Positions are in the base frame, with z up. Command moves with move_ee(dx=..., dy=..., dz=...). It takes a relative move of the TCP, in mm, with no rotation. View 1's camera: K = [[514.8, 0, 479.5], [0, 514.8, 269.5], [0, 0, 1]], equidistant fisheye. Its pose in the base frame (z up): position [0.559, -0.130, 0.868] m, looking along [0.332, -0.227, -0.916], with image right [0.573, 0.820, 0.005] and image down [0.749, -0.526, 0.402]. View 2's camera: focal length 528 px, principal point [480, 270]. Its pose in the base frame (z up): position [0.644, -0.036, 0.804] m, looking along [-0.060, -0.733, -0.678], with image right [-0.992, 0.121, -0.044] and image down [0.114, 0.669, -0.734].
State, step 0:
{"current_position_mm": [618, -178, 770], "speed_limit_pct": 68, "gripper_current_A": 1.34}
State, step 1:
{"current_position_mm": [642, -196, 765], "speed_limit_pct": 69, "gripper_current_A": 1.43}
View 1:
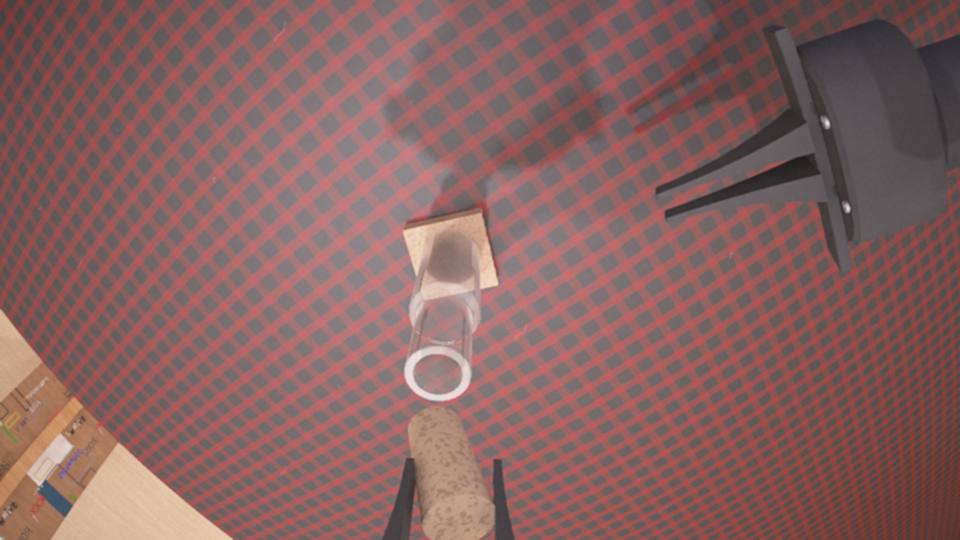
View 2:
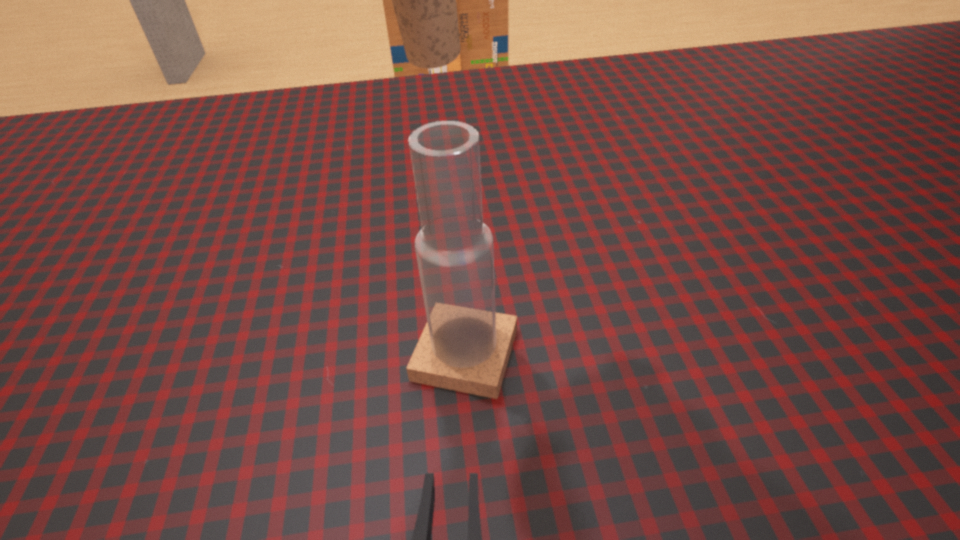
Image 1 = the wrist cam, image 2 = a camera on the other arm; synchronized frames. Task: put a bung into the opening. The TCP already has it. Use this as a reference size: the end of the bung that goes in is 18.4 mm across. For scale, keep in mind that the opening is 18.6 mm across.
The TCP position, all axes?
[642, -196, 765]
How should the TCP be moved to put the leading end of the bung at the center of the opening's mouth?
move_ee(dx=-1, dy=-1, dz=-30)
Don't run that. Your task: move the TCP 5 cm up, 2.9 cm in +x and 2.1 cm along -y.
move_ee(dx=29, dy=-21, dz=50)
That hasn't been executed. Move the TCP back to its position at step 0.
move_ee(dx=-24, dy=18, dz=5)
